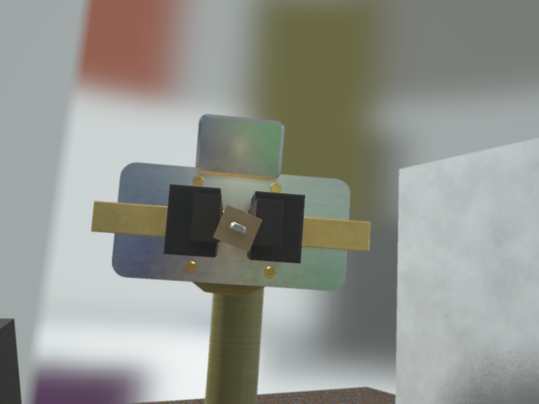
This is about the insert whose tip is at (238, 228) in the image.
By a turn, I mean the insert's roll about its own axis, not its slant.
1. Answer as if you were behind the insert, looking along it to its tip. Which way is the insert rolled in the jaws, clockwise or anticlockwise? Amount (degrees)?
Anticlockwise, 18 deg

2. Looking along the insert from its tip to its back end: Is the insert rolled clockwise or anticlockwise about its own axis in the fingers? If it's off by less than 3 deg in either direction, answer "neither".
Clockwise

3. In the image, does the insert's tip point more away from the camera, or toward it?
Toward
